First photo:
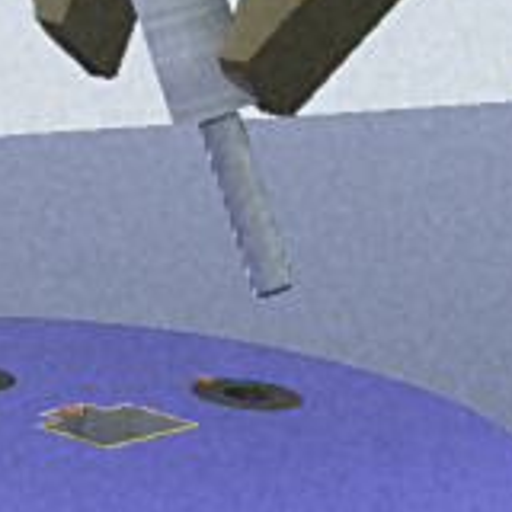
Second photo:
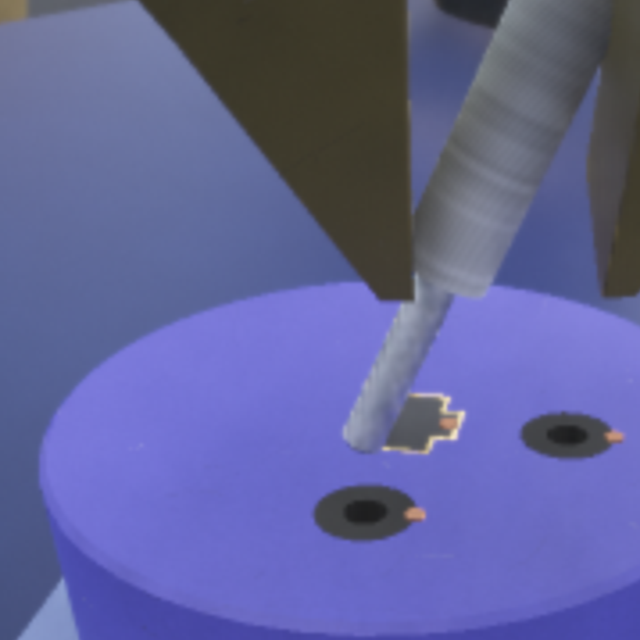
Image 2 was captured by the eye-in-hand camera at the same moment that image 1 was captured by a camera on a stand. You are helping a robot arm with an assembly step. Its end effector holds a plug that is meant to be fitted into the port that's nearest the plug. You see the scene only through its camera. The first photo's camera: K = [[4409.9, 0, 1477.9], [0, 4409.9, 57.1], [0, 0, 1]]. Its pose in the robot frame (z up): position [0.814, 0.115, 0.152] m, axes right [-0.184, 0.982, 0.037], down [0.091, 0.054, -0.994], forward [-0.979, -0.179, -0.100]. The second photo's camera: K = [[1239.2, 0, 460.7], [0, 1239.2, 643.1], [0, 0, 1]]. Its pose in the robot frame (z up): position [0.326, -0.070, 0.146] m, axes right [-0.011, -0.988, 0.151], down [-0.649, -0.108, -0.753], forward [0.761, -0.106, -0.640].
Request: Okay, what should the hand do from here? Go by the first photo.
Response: Swing the plug's tail end 25.1° to the right and 7.5° toward the viewer, pivoting on its tip. Shift the plug 1.3 mm to the left and 3.0 mm toward the viewer. Then slide it straight in.

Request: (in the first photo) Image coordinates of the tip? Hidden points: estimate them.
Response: (275, 293)

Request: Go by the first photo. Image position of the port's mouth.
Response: (247, 394)

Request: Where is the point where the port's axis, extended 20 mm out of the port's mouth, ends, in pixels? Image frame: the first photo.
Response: (276, 190)

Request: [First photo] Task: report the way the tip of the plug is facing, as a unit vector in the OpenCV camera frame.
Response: [0.27, 0.95, 0.13]

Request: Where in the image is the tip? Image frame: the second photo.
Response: (359, 446)

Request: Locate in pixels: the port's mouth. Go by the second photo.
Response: (365, 512)

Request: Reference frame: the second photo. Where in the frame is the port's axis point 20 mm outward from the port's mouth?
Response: (354, 324)

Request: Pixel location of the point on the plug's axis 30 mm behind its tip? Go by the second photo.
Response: (504, 139)

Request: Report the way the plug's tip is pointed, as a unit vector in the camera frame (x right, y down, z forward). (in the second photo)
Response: [-0.43, 0.75, 0.51]

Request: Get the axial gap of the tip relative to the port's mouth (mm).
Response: 9.4 mm

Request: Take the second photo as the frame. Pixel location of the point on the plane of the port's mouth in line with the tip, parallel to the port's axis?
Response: (364, 530)

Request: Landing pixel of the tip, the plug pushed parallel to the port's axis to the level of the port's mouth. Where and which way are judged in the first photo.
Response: (262, 387)

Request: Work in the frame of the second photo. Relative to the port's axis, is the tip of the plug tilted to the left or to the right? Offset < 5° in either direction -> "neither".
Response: Left
